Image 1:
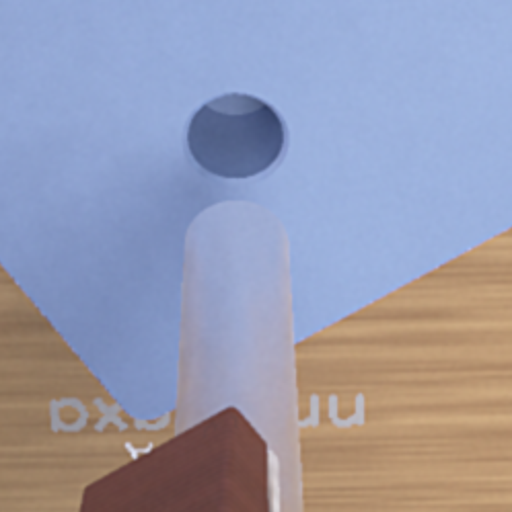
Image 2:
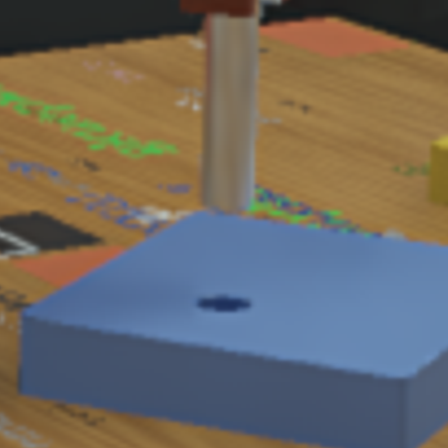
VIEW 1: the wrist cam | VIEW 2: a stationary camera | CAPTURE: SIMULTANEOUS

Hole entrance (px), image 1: [235, 139]
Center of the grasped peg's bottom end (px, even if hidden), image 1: [236, 241]
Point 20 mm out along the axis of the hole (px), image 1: [235, 246]
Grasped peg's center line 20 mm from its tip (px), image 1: [236, 375]
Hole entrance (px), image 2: [222, 302]
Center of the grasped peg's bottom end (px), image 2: [226, 206]
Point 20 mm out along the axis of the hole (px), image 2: [226, 201]
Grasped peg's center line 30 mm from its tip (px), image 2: [231, 52]
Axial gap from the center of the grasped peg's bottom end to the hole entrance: 19.1 mm
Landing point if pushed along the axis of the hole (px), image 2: [222, 302]
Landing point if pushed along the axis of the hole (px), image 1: [236, 140]
